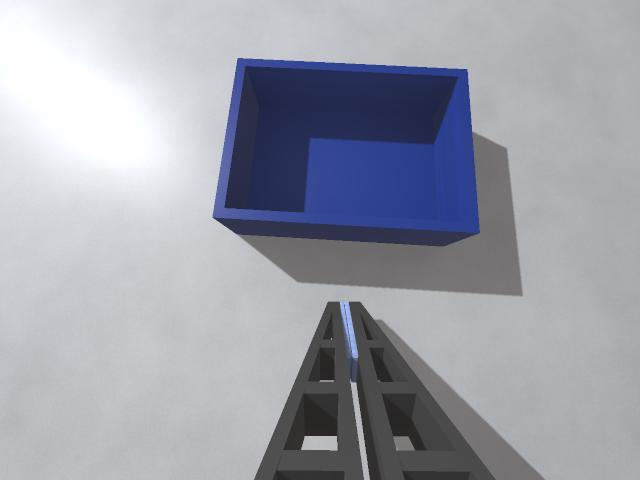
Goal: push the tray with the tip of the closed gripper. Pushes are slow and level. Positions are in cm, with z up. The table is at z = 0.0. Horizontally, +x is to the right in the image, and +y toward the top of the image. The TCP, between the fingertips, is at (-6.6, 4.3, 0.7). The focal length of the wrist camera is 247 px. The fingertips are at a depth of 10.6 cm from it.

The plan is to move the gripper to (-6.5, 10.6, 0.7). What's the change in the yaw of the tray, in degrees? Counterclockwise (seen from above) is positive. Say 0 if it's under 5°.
0

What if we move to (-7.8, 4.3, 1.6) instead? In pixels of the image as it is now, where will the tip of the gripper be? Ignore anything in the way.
(315, 314)
